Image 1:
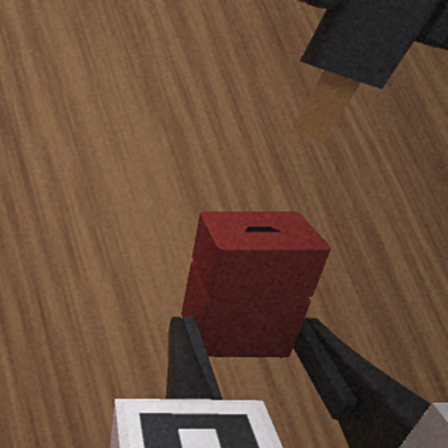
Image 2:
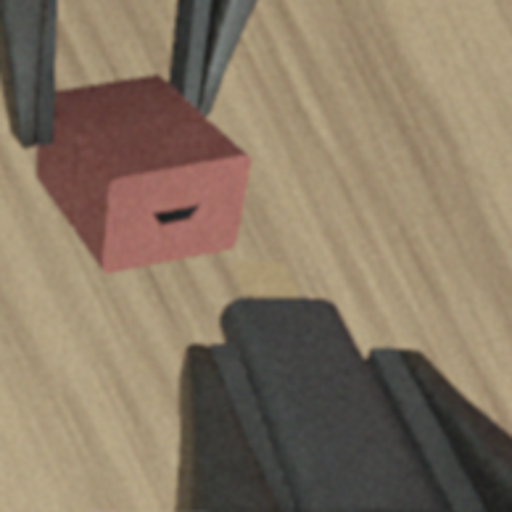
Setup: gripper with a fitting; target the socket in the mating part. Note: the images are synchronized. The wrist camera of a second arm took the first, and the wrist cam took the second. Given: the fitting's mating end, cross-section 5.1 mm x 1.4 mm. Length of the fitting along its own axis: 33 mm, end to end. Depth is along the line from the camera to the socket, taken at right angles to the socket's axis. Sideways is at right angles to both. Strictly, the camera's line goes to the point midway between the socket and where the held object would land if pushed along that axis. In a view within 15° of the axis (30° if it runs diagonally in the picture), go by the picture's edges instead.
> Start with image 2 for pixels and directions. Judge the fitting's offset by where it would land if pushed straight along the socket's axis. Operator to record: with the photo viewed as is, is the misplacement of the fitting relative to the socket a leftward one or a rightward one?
Rightward
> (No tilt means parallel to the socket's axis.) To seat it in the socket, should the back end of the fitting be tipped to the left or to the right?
right
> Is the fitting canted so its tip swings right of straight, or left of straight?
Right
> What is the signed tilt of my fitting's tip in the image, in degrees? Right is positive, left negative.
13°
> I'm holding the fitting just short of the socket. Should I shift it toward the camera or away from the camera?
I should shift it away from the camera.
